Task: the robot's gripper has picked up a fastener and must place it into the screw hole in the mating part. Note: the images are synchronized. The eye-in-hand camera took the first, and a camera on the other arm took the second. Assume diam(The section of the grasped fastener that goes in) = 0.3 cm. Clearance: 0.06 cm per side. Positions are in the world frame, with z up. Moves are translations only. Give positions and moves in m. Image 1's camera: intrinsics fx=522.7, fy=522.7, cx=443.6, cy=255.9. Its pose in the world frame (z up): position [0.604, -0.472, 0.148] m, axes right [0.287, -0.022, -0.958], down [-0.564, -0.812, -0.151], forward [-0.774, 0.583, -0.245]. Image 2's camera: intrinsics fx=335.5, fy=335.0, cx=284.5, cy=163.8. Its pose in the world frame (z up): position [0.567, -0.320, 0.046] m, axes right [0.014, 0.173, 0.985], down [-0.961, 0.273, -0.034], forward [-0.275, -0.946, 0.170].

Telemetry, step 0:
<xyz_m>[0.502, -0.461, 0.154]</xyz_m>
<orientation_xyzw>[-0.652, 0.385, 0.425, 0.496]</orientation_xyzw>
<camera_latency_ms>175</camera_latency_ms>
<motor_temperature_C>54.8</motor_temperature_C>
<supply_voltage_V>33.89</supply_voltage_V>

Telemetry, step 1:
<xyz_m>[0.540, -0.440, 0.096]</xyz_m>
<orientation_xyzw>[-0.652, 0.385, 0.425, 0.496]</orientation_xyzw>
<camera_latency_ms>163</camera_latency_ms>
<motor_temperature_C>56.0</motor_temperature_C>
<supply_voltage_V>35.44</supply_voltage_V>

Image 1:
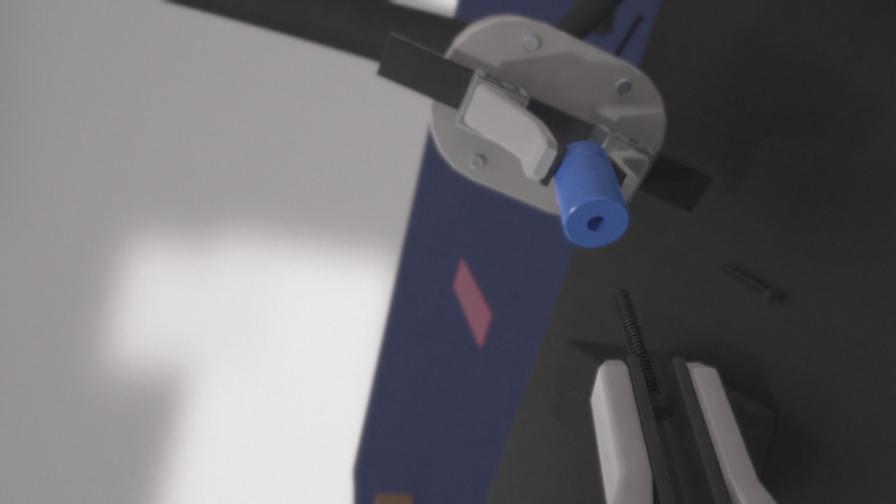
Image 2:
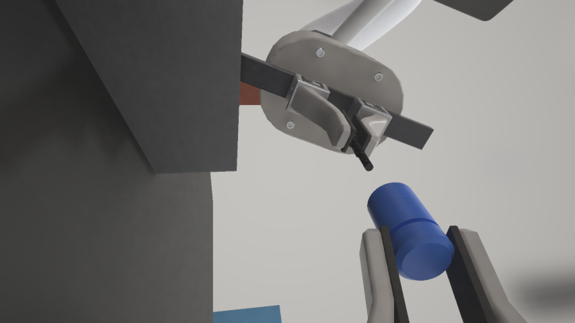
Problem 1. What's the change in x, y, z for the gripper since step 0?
[0.038, 0.021, -0.058]
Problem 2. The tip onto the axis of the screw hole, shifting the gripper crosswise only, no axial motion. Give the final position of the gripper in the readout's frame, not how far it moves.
[0.540, -0.440, 0.096]
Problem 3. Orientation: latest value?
[-0.652, 0.385, 0.425, 0.496]
